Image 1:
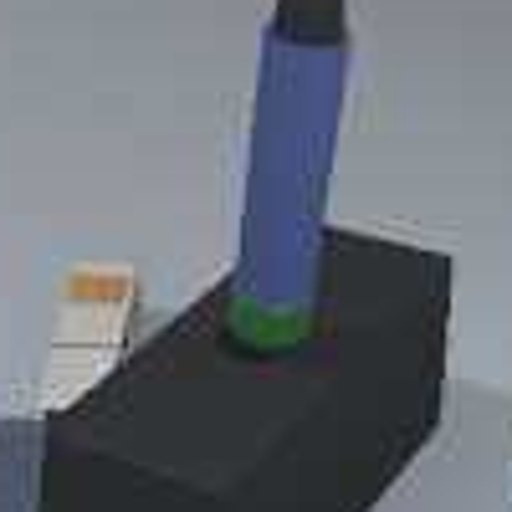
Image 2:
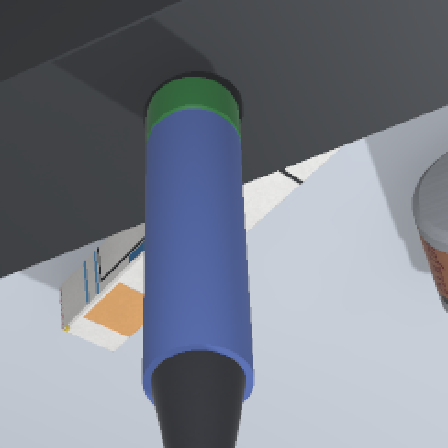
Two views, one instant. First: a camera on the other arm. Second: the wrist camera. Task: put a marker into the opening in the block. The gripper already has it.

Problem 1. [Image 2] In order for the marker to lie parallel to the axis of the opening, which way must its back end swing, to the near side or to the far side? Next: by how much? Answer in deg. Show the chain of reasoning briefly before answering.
If it were straight, the marker would be seen about 40° from end-on
It's seen about 36° from end-on
Its back end leans 40 - 36 = 4° to the near side, so its leading end points to the far side
Final answer: Far side, 4°
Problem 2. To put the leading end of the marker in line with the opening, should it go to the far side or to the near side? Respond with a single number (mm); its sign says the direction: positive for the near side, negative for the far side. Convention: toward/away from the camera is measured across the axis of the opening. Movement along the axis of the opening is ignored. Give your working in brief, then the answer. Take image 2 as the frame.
Image 2: leading end at (192, 114), opening at (193, 114)
Image 1: leading end at (268, 329), opening at (256, 339)
Let g be the gap along the axis, d the offset away from image 2's camera, and s the offset to the right in image 2
s ≈ -0.1 mm
In image 2 it looks 0.0 mm out along the axis: 0.65 g + 0.76 d = 0.0
In image 1 it looks 2.4 mm across the axis (right is positive): -0.71 d - 0.71 s = 2.4
Solving: g = 3.8 mm, d = -3.3 mm
Final answer: -3.3
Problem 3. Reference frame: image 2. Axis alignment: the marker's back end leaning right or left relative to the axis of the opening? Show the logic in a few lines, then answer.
Leading end at (192, 114)
50 mm back along its center line: (197, 322)
If it were straight, that would be at (227, 338)
The difference has a component of 26.9 px left
At about 6.59 px/mm, that's 26.9 / 6.59 = 4.1 mm
Its back end leans asin(4.1 / 50) = 5° that way, so its leading end points right
Final answer: Left
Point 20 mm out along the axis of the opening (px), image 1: (255, 254)
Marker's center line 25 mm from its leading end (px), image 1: (282, 220)
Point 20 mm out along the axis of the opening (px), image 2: (205, 195)
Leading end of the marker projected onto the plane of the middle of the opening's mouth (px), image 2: (190, 100)
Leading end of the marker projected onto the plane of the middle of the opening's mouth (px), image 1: (268, 345)
